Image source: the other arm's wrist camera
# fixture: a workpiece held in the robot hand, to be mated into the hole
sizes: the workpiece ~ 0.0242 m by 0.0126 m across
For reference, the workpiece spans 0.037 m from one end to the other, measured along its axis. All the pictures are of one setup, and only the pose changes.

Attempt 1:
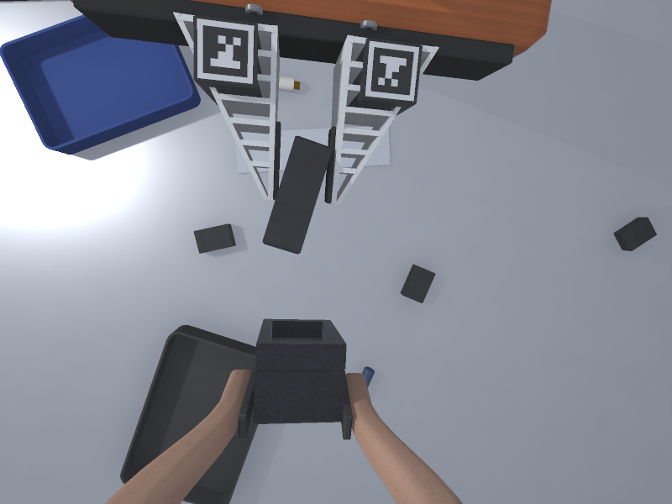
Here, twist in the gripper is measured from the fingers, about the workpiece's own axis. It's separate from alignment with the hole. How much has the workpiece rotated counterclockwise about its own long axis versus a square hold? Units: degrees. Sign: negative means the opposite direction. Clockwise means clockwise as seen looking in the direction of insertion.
0
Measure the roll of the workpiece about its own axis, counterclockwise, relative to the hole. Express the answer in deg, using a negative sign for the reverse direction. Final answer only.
0
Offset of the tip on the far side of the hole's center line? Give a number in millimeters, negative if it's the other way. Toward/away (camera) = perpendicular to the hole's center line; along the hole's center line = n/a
1
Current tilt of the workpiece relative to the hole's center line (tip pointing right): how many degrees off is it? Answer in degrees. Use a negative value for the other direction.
-15
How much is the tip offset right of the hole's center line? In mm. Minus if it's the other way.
-8
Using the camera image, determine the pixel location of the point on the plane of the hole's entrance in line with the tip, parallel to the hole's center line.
(277, 328)
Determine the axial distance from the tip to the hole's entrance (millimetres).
28

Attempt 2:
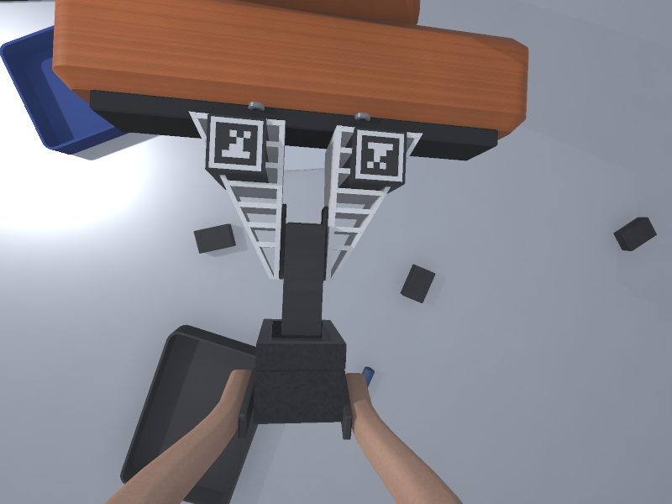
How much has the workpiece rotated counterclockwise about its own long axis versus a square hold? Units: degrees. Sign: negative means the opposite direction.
0
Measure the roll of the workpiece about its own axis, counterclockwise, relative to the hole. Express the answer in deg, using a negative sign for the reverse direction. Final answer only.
0
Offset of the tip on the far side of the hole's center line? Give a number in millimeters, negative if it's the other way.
0
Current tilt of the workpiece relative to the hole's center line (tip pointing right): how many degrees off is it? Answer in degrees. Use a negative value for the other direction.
0
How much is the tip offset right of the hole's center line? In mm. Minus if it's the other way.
0
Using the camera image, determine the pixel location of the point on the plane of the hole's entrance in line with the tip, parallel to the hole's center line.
(299, 329)
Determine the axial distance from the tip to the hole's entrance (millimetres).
0

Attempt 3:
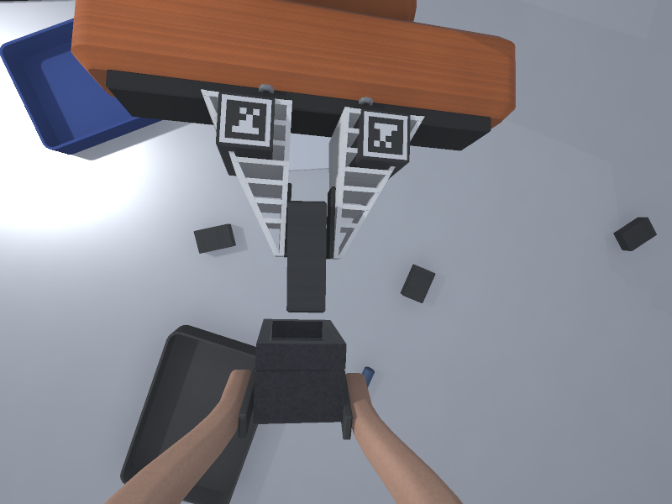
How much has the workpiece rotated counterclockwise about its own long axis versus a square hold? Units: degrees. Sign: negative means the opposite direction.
-9
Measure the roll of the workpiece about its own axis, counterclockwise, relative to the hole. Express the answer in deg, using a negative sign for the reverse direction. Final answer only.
-7
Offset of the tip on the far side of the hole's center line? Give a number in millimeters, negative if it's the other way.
3
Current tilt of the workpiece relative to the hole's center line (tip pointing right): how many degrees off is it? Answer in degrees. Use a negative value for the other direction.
2
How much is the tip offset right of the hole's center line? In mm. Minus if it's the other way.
3
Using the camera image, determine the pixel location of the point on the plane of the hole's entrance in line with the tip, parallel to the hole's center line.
(307, 328)
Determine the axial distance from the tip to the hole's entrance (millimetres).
8

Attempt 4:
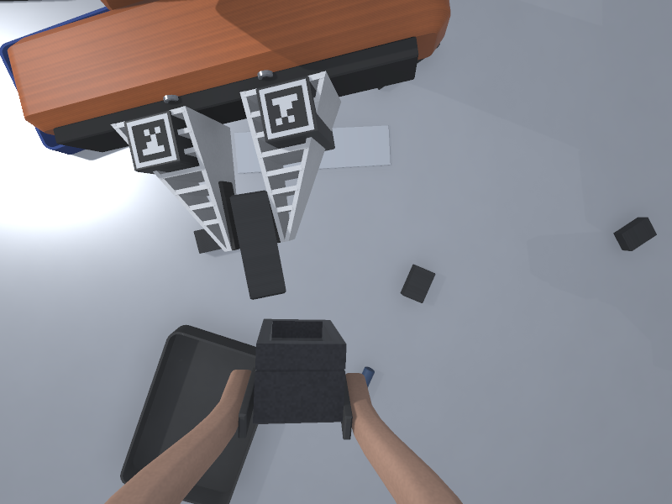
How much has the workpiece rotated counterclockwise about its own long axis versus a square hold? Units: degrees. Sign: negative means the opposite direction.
19
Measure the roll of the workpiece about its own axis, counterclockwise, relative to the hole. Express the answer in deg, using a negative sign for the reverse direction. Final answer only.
1
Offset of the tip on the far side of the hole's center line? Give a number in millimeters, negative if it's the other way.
13
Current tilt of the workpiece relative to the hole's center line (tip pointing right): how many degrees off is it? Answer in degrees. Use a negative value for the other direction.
13
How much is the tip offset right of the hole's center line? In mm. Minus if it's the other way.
-12
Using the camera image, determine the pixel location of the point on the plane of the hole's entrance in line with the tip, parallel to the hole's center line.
(267, 322)
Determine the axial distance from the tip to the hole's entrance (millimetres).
12

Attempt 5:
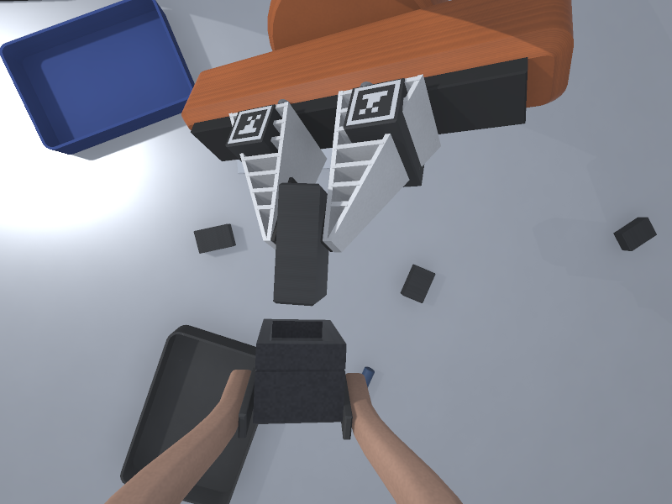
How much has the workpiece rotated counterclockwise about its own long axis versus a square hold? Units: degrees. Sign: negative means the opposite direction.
20
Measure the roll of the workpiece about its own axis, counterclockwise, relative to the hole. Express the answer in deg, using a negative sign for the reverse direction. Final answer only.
-15
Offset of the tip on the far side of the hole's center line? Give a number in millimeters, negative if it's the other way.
-7
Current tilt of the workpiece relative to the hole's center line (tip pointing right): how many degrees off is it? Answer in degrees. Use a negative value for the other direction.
0
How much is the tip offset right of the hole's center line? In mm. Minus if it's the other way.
1
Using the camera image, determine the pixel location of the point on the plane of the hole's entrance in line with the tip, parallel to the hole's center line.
(300, 334)
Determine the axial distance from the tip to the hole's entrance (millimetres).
11

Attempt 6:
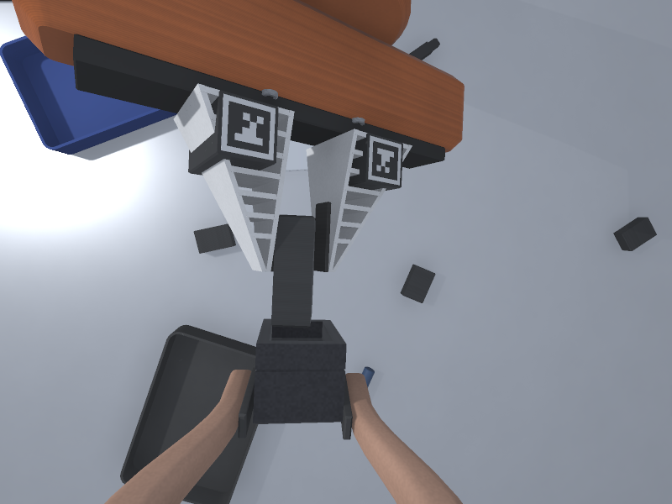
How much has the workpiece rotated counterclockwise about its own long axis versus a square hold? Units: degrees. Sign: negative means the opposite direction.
-32
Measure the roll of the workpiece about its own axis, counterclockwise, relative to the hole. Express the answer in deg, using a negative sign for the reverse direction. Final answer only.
-6
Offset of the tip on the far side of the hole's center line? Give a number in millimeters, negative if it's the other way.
2
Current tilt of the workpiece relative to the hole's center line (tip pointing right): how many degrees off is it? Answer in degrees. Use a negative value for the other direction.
0
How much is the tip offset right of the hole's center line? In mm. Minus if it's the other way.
-2
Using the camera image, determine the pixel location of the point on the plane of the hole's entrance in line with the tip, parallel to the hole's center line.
(293, 328)
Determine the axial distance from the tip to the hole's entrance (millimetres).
3

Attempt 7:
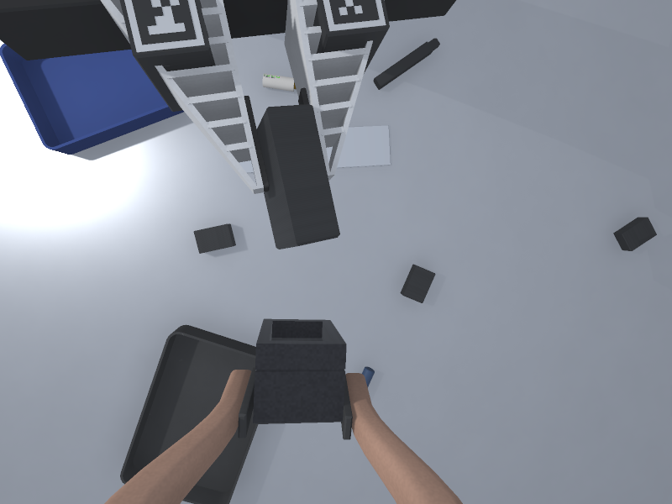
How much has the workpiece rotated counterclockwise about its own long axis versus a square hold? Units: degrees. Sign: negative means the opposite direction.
11
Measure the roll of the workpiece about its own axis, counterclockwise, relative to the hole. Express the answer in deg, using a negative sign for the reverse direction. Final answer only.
14
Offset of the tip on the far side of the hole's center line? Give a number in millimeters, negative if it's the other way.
-20
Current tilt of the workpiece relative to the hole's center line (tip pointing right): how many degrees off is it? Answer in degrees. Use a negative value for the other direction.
15
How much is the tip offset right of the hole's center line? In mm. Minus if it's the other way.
1
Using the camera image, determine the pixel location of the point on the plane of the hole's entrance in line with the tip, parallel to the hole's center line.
(301, 344)
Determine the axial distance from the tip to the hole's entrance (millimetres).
30

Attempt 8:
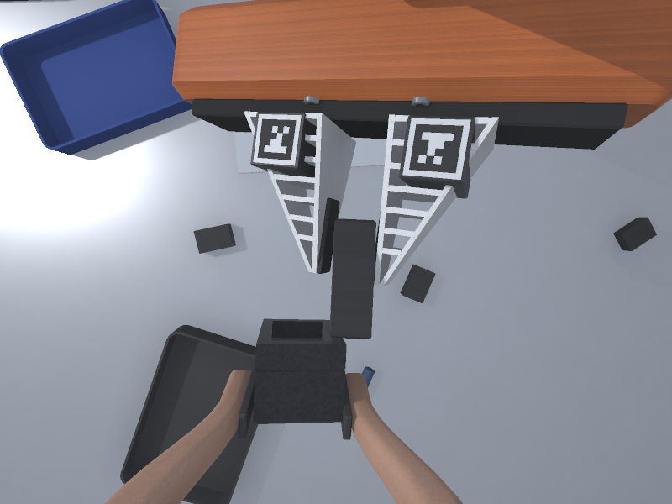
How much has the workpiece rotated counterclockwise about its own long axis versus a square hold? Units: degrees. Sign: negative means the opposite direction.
22
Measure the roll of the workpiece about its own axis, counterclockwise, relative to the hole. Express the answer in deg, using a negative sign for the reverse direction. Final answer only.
-7
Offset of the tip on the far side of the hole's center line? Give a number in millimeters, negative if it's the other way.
-5
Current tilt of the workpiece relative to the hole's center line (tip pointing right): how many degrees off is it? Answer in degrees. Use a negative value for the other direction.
0
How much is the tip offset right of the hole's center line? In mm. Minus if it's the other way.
17
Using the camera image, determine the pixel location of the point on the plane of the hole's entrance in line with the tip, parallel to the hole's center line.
(348, 334)
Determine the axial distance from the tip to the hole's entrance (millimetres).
2
